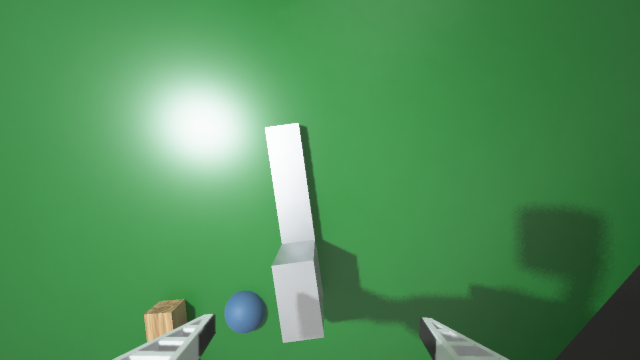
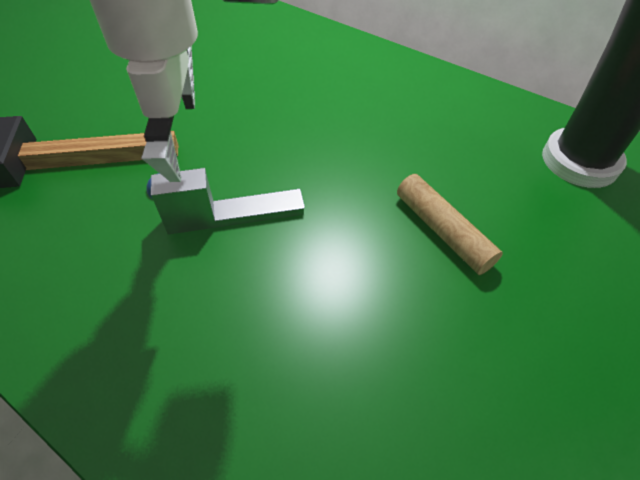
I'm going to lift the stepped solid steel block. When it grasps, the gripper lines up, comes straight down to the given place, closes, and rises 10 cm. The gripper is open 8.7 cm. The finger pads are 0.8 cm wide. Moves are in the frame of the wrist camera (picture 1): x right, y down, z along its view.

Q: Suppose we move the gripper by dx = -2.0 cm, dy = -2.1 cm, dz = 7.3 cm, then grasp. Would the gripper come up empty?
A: Yes.
